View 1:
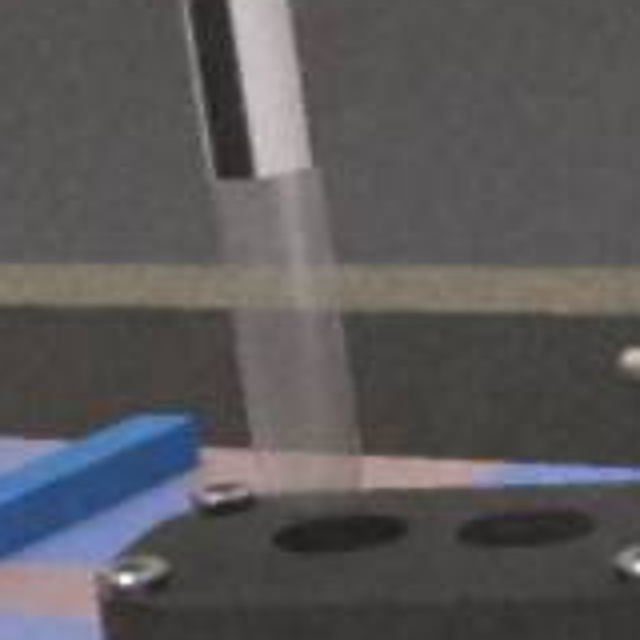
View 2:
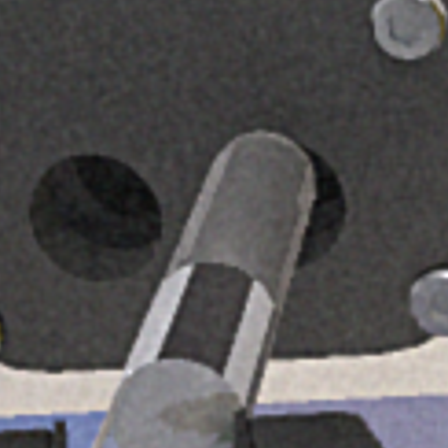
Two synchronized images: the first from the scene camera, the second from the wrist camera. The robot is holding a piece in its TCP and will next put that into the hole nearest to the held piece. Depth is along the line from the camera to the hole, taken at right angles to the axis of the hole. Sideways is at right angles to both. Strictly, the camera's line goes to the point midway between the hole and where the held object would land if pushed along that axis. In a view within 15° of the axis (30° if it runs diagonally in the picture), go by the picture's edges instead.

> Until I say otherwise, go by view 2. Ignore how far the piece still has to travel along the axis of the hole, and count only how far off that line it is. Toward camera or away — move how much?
4.4 mm away from the camera.
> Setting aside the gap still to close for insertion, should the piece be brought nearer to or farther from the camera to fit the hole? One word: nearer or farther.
farther
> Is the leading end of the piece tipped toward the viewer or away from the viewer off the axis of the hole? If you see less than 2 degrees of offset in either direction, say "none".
none
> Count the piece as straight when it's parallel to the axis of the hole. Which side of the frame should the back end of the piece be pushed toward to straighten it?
Left
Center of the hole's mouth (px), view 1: [340, 533]
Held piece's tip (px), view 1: [317, 517]
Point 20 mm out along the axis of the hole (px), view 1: [317, 321]
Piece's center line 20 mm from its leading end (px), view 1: [284, 301]
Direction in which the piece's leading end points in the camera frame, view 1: [0.14, 0.96, 0.24]
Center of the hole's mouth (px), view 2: [276, 205]
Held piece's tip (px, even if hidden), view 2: [268, 166]
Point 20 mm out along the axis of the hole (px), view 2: [234, 297]
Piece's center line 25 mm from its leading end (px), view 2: [227, 282]
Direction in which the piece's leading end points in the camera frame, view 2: [0.15, -0.33, 0.93]
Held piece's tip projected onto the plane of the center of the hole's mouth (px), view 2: [274, 154]
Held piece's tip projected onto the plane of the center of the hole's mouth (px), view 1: [320, 548]
